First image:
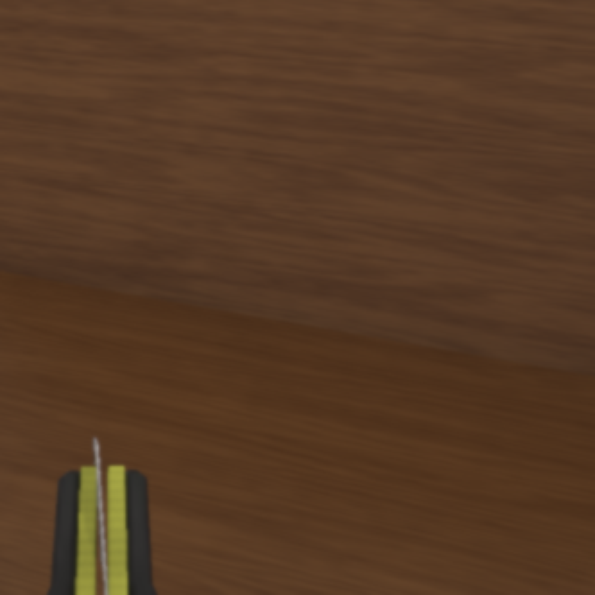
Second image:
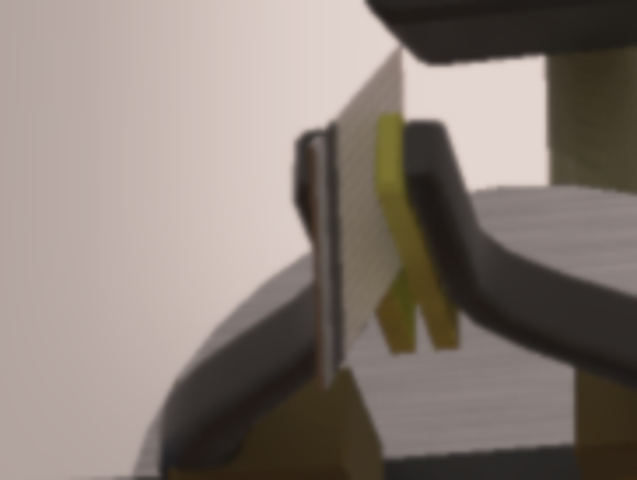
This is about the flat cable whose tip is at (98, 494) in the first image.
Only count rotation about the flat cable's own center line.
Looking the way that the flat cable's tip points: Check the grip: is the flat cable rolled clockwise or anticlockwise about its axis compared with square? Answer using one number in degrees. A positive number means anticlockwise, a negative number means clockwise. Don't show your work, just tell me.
+5
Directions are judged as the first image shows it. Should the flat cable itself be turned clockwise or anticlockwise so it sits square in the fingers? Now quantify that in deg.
5 degrees clockwise
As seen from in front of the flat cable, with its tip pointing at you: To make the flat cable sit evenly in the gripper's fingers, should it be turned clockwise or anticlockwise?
Anticlockwise
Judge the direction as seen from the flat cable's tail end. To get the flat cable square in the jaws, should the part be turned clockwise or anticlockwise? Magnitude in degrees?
5 degrees clockwise
